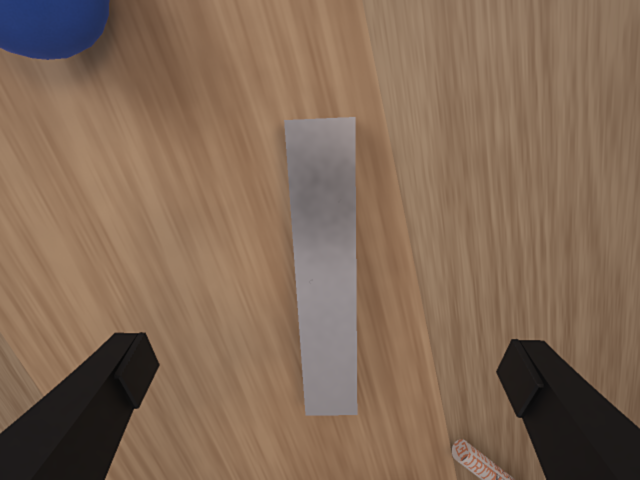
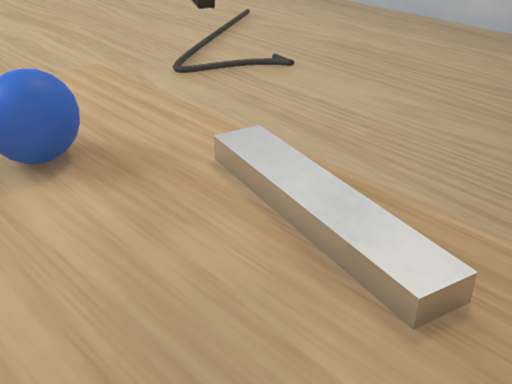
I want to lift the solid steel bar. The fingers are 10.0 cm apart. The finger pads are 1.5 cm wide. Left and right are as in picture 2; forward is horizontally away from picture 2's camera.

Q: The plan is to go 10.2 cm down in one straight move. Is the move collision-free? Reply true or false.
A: true
